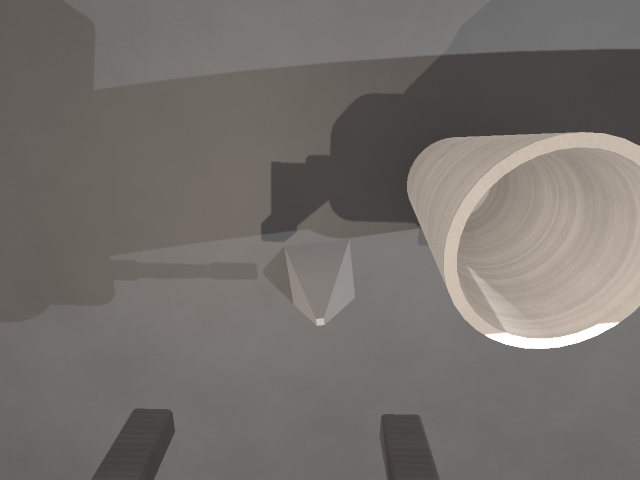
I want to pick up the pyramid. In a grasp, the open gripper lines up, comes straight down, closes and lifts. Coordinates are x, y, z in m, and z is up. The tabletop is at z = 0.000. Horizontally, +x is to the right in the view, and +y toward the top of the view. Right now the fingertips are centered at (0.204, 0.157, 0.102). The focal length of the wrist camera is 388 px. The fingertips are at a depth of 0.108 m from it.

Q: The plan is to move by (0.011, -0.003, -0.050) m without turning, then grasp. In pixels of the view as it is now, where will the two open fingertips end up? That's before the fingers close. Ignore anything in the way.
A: (247, 330) and (389, 333)

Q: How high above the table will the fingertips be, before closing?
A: 0.052 m

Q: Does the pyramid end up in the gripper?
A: No
